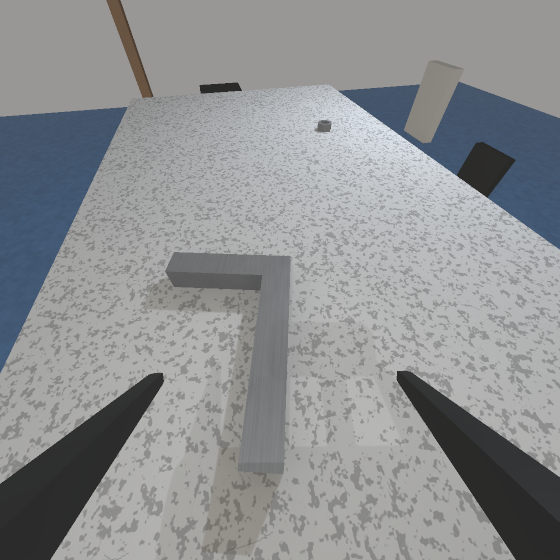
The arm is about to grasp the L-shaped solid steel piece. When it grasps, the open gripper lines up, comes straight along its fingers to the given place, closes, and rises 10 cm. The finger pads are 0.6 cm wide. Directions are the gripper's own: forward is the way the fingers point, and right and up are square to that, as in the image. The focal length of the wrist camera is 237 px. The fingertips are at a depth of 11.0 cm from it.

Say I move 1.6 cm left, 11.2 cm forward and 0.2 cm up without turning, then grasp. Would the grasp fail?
No

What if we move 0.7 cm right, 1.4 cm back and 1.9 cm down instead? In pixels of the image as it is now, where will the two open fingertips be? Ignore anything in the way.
[168, 436] and [424, 434]
